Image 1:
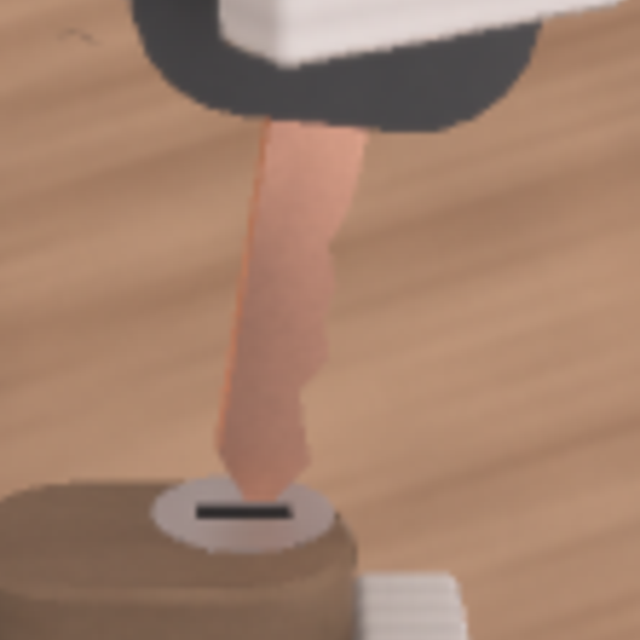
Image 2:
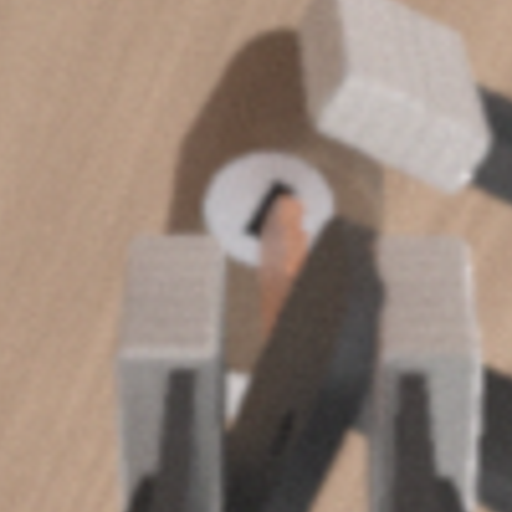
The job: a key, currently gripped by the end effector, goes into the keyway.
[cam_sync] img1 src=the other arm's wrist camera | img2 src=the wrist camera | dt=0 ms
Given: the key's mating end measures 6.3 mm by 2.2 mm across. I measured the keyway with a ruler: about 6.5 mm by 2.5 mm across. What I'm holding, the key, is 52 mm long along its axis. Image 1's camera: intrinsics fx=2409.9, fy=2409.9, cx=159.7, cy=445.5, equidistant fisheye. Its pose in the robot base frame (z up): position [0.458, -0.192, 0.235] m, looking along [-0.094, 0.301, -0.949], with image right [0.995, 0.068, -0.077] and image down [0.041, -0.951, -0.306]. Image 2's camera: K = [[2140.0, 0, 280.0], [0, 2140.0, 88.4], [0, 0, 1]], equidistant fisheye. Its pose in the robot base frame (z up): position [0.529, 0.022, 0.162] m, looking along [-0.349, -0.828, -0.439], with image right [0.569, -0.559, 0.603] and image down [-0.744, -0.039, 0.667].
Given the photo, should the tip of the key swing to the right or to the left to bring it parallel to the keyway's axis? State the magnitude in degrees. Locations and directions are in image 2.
right, 3°
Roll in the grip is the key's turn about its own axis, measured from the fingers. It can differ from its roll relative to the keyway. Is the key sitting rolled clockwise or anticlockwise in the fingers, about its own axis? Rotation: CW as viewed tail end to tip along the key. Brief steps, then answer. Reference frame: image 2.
Across its tip, its midline runs from [269, 211] to [291, 219]
Square in the fingers, that would run from [268, 215] to [292, 215]
So it's rolled about 23° clockwise
Answer: clockwise
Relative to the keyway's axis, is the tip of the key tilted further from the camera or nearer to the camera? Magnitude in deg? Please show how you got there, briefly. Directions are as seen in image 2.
If it were straight, the key would be seen about 28° from end-on
It's seen about 21° from end-on
Its tail end leans 28 - 21 = 7° nearer to the camera, so its tip points further from the camera
Answer: further, 7°
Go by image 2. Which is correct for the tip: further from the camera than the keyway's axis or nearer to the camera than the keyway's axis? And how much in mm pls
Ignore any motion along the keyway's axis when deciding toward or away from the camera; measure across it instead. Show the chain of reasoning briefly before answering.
Image 2: tip at [280, 215], keyway at [269, 210]
Image 1: tip at [256, 494], keyway at [243, 512]
Let g be the gap along the axis, d the offset away from image 2's camera, and s the offset to the right in image 2
s ≈ 1.1 mm
In image 2 it looks 0.4 mm out along the axis: 0.46 g + 0.89 d - 0.01 s = 0.4
In image 1 it looks 1.2 mm out along the axis: 0.91 g - 0.2 d - 0.37 s = 1.2
Solving: g = 1.7 mm, d = -0.4 mm
Answer: nearer, 0.4 mm
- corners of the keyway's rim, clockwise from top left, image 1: [194, 504], [291, 504], [292, 520], [195, 520]
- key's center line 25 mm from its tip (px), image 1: [314, 136]
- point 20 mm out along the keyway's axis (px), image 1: [247, 230]
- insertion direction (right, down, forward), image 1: [0.00, 0.92, 0.40]
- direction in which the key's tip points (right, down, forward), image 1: [-0.13, 0.91, 0.39]
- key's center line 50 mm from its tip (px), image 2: [305, 459]
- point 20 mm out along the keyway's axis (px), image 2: [263, 316]
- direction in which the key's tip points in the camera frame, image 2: [-0.04, -0.30, 0.95]
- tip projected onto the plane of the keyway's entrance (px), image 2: [280, 207]
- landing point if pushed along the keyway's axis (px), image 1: [256, 517]
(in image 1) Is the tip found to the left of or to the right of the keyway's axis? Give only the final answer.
right
